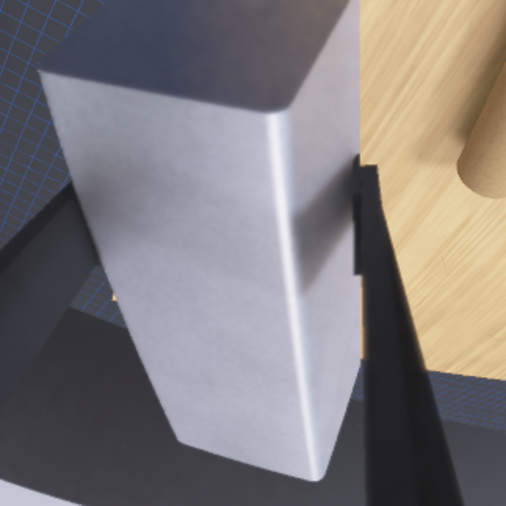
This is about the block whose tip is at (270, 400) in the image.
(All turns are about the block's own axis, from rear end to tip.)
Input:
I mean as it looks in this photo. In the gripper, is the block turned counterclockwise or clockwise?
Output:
Clockwise
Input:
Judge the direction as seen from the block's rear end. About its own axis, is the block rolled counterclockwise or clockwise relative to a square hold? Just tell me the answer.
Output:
Clockwise
